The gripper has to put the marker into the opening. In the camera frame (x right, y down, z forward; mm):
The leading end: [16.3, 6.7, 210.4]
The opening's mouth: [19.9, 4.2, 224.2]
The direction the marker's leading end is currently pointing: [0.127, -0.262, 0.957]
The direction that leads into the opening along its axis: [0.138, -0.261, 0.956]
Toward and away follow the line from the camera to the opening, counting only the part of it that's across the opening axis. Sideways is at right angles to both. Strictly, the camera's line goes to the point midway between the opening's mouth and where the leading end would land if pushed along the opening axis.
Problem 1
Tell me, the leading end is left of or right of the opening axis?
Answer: Left
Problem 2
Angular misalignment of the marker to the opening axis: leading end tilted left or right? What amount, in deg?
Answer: Left, 1°
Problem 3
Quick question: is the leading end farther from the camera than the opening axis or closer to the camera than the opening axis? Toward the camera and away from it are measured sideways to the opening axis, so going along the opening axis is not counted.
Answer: Closer
